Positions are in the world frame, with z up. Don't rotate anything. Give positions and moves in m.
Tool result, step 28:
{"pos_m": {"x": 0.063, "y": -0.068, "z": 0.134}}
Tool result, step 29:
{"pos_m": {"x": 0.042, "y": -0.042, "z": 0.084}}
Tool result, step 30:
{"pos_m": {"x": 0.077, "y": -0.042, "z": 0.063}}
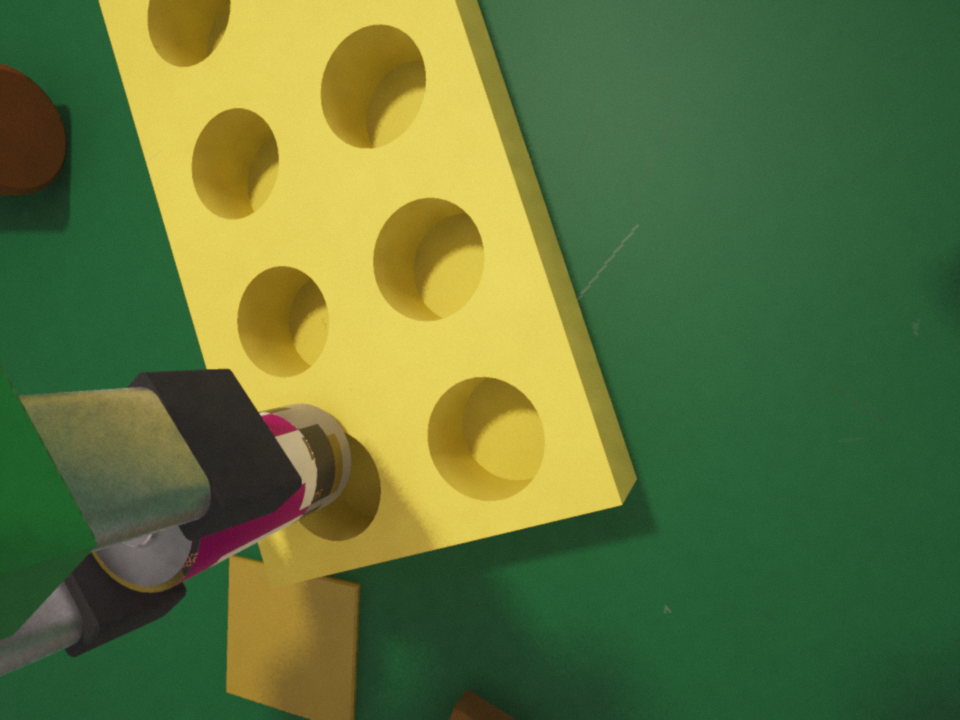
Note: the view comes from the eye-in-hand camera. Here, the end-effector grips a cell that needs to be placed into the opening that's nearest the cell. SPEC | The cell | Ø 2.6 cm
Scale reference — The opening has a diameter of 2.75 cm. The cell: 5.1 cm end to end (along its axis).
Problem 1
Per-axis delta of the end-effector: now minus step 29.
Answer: {"x": 0.035, "y": 0.000, "z": -0.021}

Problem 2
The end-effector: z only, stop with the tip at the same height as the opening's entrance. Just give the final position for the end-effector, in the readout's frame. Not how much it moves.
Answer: {"x": 0.077, "y": -0.042, "z": 0.061}

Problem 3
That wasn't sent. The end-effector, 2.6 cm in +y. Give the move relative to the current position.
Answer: {"x": 0.000, "y": 0.026, "z": 0.000}
